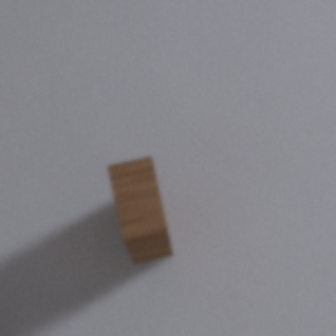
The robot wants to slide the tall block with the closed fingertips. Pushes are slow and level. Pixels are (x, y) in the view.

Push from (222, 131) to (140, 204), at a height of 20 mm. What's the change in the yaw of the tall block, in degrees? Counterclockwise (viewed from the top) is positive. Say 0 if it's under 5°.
40
